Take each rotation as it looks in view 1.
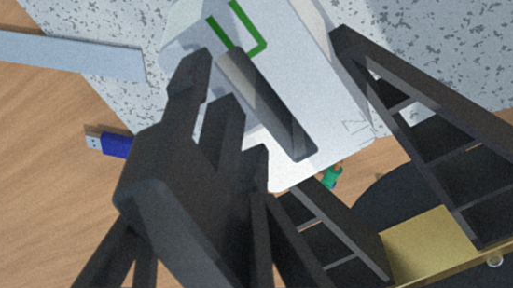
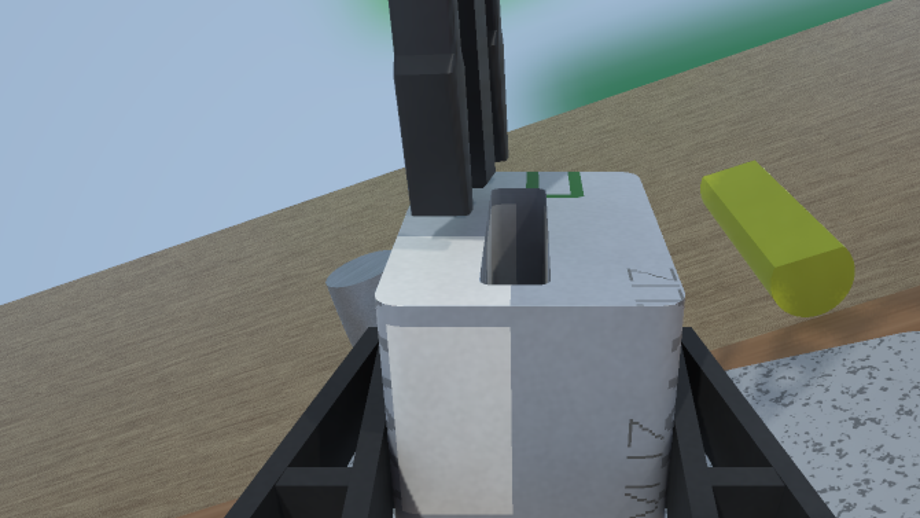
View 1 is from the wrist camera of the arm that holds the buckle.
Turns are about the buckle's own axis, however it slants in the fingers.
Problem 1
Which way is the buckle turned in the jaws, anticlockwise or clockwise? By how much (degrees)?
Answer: Anticlockwise, 31 deg
